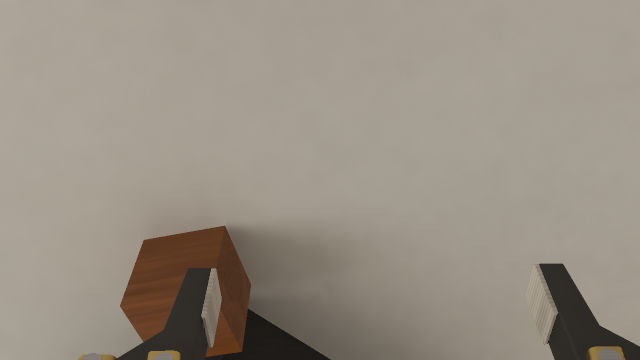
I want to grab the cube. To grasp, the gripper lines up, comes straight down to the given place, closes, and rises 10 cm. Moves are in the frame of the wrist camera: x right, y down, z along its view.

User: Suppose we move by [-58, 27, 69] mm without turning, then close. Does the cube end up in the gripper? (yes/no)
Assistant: yes

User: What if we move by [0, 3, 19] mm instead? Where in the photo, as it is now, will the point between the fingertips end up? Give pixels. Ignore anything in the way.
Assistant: [366, 280]

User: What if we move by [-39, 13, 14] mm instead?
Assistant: [227, 321]

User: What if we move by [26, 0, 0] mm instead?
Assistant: [473, 281]

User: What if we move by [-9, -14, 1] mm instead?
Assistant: [339, 227]

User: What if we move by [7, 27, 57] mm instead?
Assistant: [378, 331]

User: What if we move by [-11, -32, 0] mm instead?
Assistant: [331, 156]

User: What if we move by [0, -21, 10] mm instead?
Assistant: [370, 198]

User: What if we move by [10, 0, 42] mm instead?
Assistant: [394, 259]
